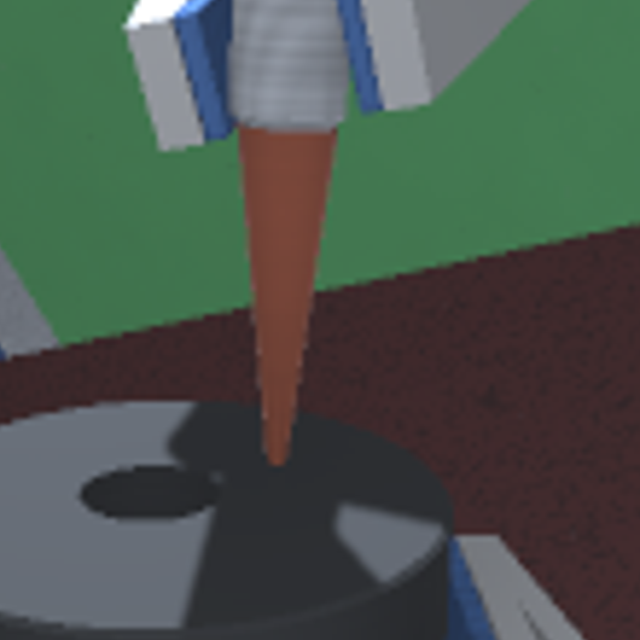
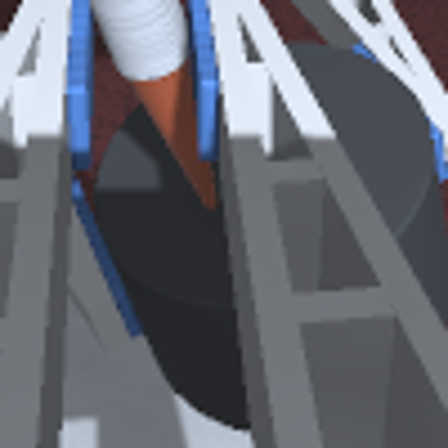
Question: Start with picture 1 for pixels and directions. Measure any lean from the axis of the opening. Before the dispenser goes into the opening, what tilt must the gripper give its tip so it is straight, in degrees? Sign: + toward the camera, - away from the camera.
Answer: -2.3°

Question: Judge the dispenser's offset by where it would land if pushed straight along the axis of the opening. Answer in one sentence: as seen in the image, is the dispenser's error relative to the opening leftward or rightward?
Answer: Its error is rightward.

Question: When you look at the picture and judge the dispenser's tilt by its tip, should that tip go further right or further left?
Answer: The tip should go further right.

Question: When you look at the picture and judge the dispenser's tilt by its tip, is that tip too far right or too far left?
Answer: The tip is too far left.

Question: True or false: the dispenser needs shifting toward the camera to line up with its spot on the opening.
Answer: True

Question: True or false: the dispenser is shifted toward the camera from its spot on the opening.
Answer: False

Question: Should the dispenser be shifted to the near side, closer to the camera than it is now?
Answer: Yes
